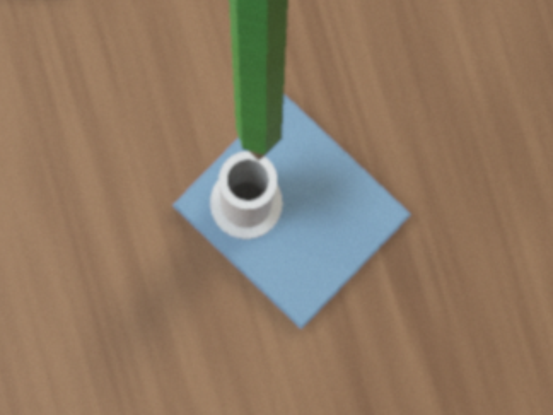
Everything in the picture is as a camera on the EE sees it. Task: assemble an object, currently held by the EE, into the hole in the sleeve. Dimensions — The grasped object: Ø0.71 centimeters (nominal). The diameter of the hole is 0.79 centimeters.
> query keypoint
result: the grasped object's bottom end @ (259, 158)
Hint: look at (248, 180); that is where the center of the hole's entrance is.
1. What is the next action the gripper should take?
Swing the object's top 8.8° down in the image, pivoting on its bottom. Move the object 1.3 mm left and 2.8 mm up in the image. Then guide it straight in.
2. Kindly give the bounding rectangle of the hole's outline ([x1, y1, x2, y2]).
[226, 159, 269, 201]
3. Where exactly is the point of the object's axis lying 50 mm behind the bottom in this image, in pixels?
(258, 20)
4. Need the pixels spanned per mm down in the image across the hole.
5.4
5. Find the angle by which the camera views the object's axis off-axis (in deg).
19.4°
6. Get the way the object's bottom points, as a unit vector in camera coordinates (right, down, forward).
[-0.01, 0.23, 0.97]
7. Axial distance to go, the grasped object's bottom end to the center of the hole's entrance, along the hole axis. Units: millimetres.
Hard to tell from nearly end-on: roughly 31 to 56 mm. A side view would help.
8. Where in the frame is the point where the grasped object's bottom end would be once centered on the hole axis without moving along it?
(250, 141)
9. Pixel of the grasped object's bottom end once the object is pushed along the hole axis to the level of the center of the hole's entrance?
(255, 195)
